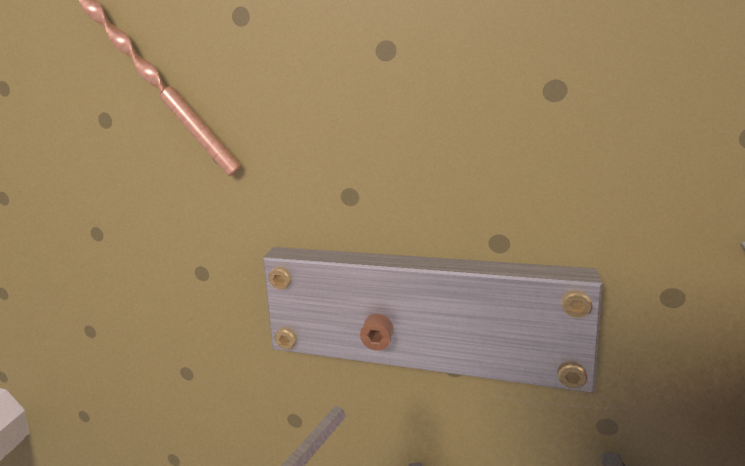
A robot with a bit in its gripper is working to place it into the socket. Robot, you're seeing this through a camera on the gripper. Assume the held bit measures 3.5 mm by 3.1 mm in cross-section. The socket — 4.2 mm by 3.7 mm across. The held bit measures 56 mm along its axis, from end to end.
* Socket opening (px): [374, 337]
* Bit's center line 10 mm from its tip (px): [314, 440]
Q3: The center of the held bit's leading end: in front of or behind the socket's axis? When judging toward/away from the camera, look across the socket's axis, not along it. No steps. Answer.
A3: In front
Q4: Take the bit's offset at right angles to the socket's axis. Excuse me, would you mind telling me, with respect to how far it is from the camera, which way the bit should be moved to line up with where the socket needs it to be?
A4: Farther from the camera
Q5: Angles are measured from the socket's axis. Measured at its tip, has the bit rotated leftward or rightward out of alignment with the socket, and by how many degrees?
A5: Rightward, 14°
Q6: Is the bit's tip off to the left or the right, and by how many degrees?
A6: The right, 14°
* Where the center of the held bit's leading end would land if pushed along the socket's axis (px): [373, 325]
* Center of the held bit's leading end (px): [339, 412]
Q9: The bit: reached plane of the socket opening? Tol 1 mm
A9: No
